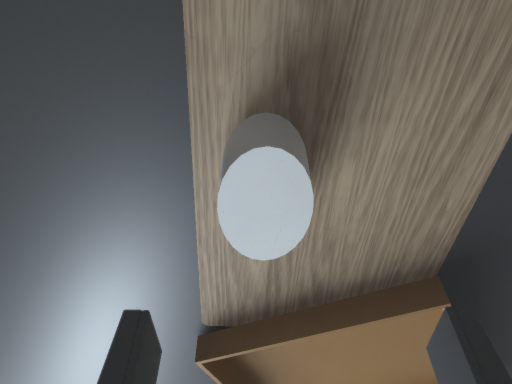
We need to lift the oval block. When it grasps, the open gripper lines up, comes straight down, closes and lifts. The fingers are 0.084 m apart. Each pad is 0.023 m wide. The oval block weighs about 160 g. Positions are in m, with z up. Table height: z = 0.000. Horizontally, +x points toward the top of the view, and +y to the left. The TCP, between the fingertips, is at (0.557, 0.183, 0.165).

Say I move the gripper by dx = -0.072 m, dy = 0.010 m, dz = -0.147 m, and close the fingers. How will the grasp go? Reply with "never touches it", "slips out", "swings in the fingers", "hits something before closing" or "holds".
holds

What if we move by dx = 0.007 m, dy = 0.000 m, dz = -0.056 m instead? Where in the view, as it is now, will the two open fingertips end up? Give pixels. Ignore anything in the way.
(179, 192) and (391, 188)
